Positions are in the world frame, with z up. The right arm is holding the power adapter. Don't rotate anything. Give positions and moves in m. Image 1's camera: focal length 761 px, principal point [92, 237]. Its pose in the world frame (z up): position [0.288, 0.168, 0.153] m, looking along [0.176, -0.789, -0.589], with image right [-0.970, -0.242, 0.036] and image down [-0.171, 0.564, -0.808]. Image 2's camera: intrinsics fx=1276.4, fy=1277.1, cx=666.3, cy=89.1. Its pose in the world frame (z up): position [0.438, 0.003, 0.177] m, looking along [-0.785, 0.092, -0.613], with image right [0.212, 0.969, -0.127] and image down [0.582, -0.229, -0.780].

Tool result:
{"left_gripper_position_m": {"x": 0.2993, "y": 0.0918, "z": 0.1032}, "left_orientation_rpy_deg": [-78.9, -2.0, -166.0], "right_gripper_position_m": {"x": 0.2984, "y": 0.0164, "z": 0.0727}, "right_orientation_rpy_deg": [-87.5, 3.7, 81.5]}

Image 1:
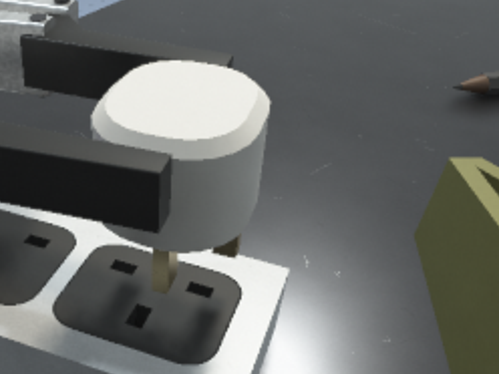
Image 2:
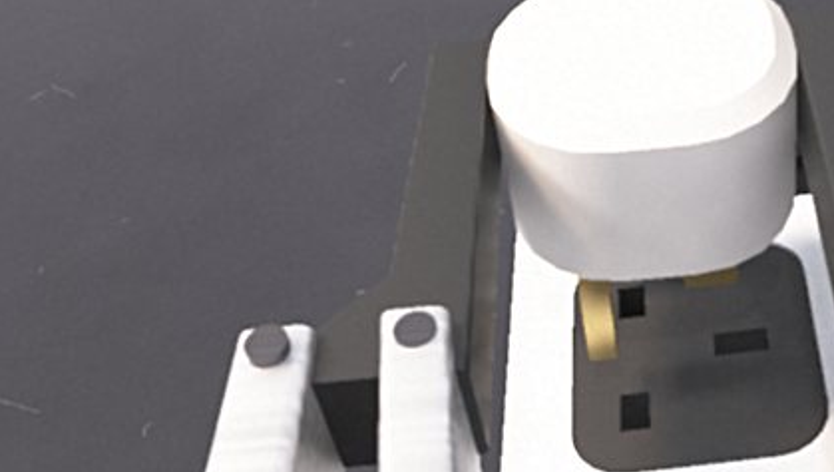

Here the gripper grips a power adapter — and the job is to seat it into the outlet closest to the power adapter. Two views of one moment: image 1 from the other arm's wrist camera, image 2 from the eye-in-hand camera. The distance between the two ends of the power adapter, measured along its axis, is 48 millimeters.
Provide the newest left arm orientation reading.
[-78.9, -2.0, -166.0]
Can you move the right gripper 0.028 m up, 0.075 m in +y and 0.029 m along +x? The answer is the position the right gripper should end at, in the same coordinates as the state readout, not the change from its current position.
{"x": 0.3274, "y": 0.0914, "z": 0.1007}
